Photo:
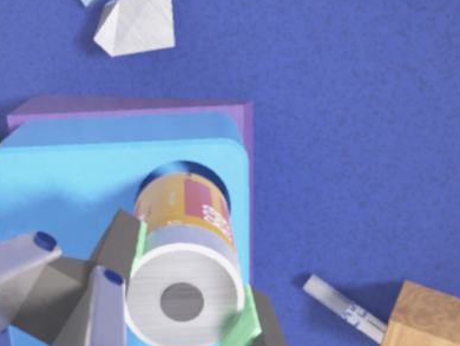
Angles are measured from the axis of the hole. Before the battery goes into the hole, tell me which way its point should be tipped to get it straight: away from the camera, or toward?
Away
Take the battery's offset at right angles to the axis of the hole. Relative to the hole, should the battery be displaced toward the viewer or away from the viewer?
Toward the viewer
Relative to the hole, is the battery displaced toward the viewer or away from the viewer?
Away from the viewer
